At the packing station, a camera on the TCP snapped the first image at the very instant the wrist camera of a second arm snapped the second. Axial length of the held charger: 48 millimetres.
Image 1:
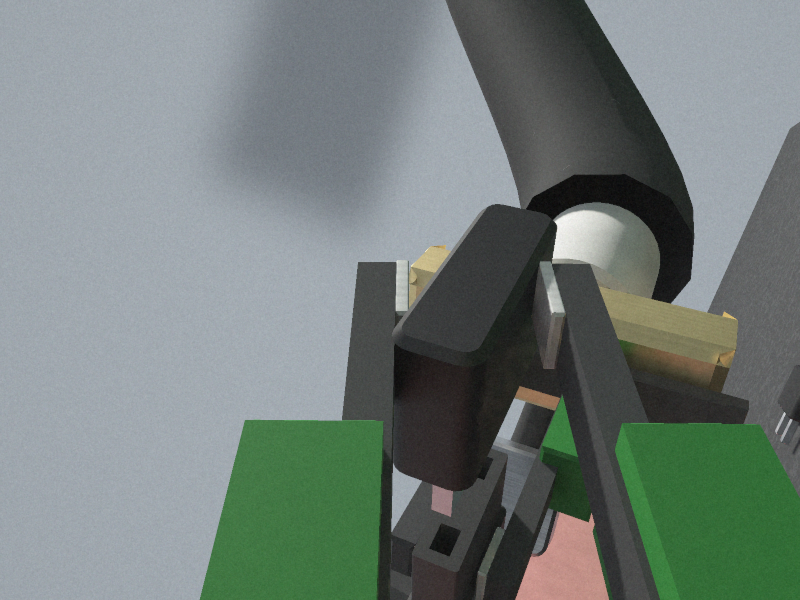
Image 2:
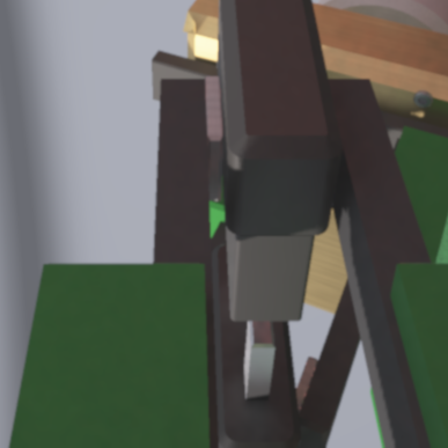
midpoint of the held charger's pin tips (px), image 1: (466, 462)
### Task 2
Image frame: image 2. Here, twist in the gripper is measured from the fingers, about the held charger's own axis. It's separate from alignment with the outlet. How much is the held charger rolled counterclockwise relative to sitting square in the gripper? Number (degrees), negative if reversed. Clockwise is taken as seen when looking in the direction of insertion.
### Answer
-24.0
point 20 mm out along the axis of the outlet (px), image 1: (468, 439)
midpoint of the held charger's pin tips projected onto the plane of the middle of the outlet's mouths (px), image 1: (462, 515)
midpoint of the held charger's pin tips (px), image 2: (257, 275)
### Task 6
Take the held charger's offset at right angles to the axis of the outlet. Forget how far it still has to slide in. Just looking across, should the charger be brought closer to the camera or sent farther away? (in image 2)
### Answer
closer
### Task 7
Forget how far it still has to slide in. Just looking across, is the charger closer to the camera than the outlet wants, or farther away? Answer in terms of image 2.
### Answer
farther away
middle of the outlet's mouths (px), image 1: (463, 500)
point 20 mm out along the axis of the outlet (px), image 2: (251, 302)
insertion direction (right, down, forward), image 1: [-0.01, 0.81, 0.59]
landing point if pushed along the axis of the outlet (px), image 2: (263, 210)
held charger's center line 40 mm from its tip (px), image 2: (246, 391)
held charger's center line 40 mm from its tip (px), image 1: (480, 307)
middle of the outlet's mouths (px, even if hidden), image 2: (258, 228)
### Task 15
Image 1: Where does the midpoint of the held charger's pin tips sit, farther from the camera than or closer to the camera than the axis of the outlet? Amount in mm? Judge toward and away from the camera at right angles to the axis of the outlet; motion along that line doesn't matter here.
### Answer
closer, 3.9 mm
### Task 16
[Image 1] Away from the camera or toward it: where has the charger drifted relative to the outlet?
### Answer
Toward it
